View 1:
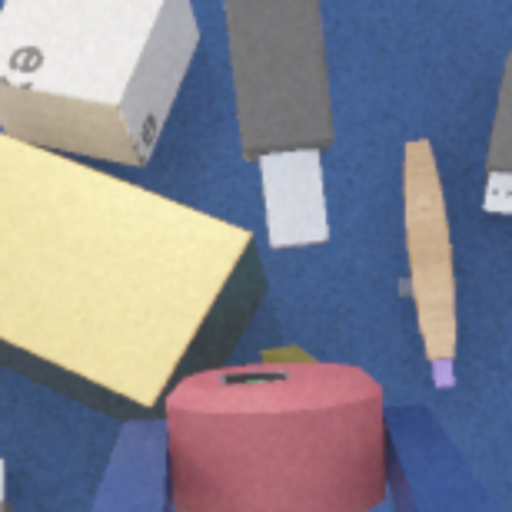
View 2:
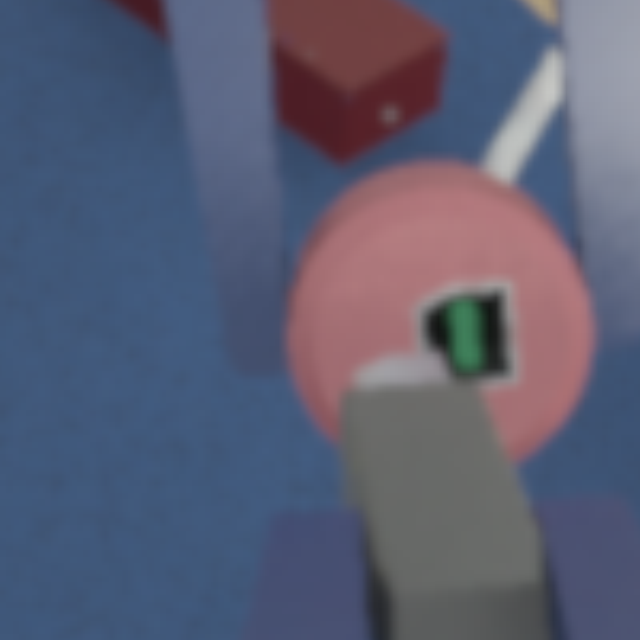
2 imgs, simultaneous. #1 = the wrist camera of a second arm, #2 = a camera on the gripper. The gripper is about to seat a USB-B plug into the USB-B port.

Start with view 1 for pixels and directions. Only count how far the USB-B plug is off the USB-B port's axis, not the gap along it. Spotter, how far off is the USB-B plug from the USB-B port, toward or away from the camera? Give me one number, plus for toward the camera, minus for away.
-1.1 mm
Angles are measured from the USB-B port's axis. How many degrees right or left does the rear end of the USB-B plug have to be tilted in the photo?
4° right.
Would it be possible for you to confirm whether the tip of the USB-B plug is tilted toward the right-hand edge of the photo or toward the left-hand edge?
It is tilted toward the right-hand edge.
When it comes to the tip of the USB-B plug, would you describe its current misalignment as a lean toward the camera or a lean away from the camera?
Toward
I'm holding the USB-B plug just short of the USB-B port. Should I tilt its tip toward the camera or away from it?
Away from the camera.
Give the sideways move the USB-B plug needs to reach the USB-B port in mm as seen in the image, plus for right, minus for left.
-6.8 mm
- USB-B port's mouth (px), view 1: (255, 377)
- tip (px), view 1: (299, 245)
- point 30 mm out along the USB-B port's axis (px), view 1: (241, 146)
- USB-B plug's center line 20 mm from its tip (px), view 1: (281, 90)
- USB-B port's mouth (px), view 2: (466, 337)
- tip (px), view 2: (398, 399)
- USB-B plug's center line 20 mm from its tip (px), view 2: (421, 481)
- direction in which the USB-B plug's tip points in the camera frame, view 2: [-0.09, -0.31, 0.95]
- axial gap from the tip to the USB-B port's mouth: 17.0 mm
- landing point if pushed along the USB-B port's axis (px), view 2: (393, 351)
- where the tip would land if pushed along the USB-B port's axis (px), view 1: (306, 373)
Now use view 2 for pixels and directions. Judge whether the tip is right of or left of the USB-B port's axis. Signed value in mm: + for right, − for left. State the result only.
-6.7
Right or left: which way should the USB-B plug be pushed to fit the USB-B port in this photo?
It should be pushed to the right.
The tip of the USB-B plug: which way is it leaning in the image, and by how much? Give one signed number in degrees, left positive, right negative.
4°
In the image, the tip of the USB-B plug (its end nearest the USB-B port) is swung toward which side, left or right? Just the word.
left
